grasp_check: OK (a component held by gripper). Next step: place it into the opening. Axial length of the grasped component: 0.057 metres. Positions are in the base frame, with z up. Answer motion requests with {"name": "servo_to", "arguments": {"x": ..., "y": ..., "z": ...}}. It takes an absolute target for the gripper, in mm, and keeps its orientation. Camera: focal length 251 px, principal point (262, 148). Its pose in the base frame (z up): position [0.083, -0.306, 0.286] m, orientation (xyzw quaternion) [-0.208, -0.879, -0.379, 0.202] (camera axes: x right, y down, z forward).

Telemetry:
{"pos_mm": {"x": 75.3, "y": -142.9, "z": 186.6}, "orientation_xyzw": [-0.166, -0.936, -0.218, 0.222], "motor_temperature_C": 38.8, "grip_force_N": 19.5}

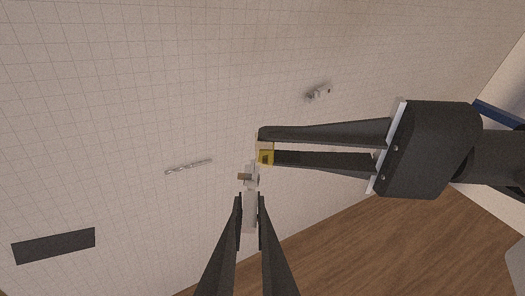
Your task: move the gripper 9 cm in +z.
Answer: {"name": "servo_to", "arguments": {"x": 75.3, "y": -142.9, "z": 276.6}}
